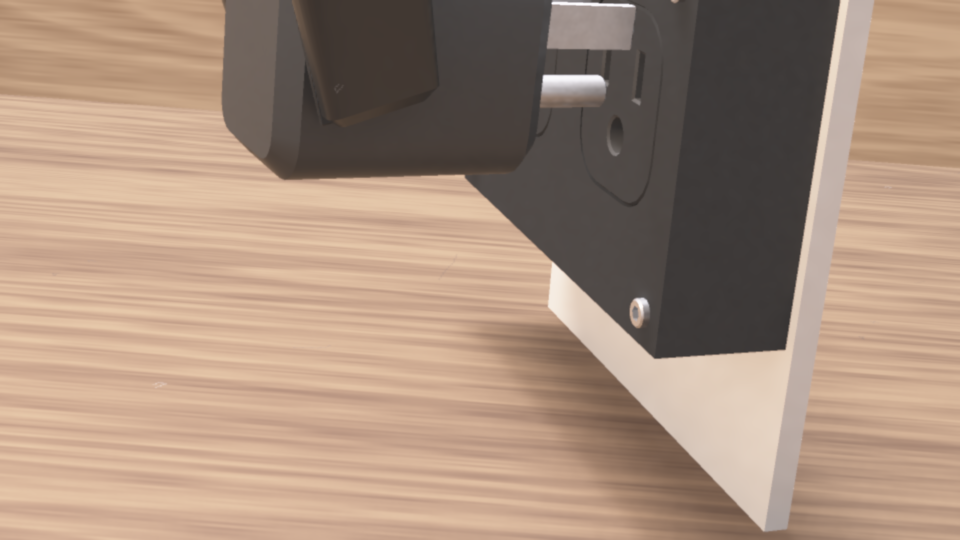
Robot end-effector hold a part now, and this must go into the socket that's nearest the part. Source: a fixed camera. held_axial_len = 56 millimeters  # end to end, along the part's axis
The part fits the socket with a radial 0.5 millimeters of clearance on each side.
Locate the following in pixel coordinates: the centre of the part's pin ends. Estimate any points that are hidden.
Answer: [605, 53]
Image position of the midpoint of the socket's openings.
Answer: [618, 99]
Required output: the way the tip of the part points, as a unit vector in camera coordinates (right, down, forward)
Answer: [0.89, -0.06, 0.45]
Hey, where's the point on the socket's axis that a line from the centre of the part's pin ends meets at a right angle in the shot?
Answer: [576, 99]
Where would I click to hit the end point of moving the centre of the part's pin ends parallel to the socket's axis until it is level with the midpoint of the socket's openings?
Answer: [649, 53]
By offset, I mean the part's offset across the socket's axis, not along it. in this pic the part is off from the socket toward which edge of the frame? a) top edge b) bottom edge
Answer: a
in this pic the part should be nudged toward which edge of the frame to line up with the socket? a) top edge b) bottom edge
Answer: b
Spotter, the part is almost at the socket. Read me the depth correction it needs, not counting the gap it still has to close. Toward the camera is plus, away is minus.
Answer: -11.2 mm
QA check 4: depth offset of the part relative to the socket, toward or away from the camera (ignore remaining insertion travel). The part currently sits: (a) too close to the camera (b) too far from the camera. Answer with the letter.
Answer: a
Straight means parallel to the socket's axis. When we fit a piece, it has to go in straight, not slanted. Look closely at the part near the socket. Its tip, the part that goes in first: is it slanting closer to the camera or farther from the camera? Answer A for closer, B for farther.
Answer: B
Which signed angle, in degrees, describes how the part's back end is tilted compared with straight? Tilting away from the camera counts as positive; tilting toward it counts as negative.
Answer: -8°
